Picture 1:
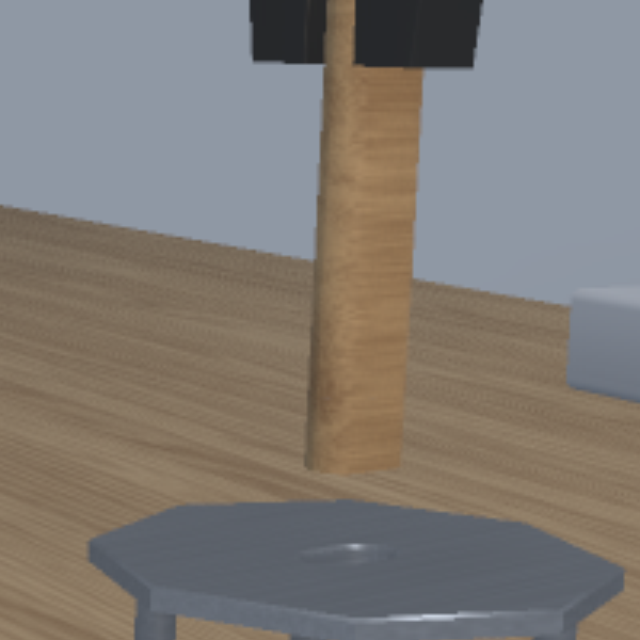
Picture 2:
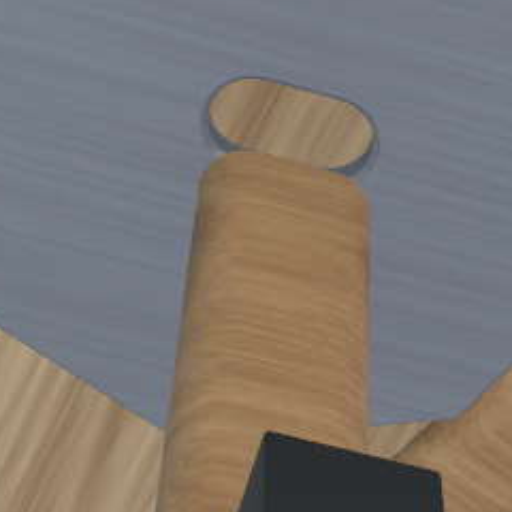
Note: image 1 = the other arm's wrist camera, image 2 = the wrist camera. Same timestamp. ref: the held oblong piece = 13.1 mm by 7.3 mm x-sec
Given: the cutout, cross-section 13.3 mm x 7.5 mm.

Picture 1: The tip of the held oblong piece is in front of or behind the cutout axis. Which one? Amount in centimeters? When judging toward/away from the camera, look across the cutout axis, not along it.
0.0 cm
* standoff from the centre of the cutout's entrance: 1.1 cm
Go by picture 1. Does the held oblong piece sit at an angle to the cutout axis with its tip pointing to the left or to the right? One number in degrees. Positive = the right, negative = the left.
0
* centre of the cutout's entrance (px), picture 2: (290, 134)
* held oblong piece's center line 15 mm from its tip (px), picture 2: (276, 311)
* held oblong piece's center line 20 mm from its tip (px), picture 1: (361, 297)
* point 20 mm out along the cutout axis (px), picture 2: (280, 270)
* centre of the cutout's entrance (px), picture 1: (348, 554)
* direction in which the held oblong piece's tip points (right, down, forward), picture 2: [-0.02, -0.60, 0.80]
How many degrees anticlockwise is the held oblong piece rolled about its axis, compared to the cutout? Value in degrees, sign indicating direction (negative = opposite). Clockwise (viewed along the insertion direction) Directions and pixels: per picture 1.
0
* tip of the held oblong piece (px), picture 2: (284, 203)
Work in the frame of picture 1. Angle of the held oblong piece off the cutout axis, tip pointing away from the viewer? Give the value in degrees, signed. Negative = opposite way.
0
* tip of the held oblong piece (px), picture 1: (352, 465)
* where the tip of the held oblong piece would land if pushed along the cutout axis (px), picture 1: (348, 554)
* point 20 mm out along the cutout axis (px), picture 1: (355, 387)
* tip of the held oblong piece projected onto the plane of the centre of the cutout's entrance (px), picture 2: (289, 133)
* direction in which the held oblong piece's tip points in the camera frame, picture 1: [-0.03, 0.99, 0.15]
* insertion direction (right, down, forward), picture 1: [-0.02, 0.99, 0.14]
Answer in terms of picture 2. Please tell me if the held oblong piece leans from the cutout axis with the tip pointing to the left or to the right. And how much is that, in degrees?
0 deg
